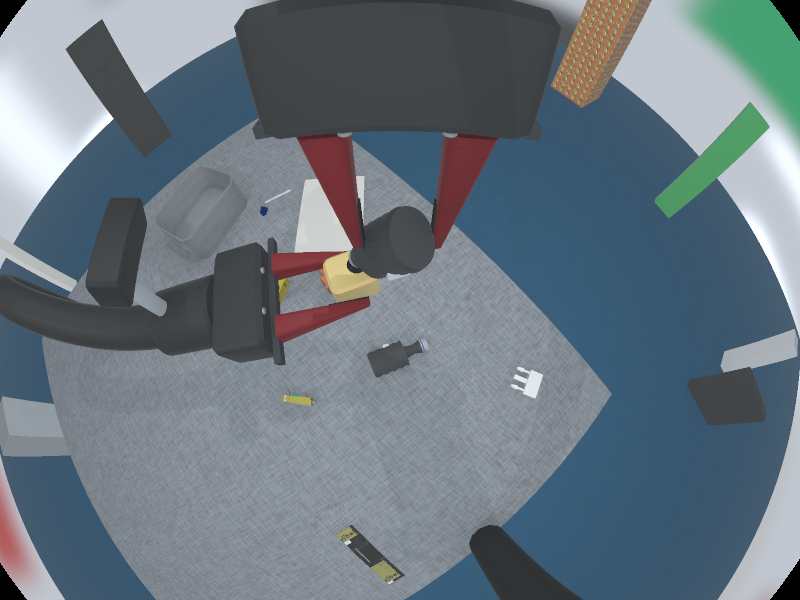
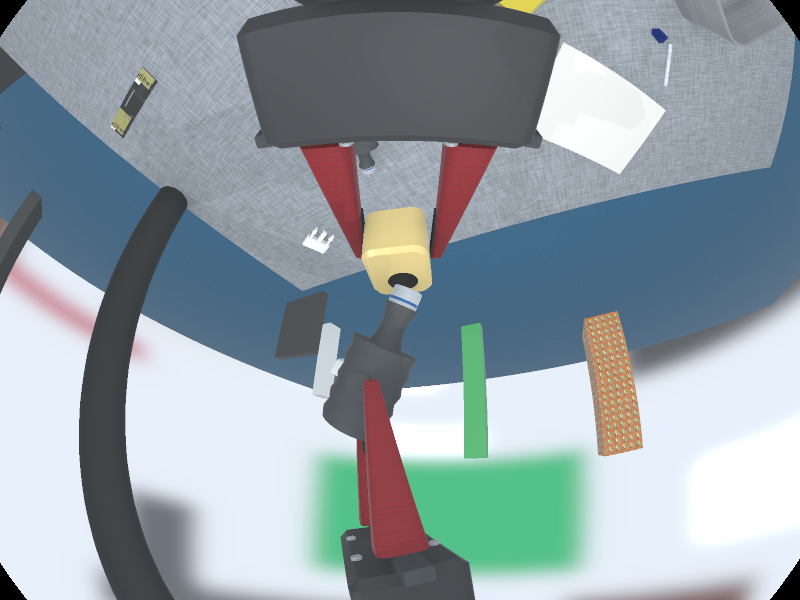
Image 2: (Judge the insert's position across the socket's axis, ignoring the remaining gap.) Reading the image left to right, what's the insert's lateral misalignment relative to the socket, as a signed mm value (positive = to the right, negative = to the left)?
+2.8 mm

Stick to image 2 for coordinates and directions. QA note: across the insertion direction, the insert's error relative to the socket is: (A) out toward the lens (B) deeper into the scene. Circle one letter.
B

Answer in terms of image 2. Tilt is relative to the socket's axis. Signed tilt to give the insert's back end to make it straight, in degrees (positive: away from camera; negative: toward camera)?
-25°

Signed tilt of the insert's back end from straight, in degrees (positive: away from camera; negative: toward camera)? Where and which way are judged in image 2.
+25°

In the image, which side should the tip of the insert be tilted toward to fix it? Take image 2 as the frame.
Left

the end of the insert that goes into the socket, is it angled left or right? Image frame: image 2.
right

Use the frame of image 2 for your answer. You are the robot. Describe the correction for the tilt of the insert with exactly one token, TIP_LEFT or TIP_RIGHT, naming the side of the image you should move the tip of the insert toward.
TIP_LEFT
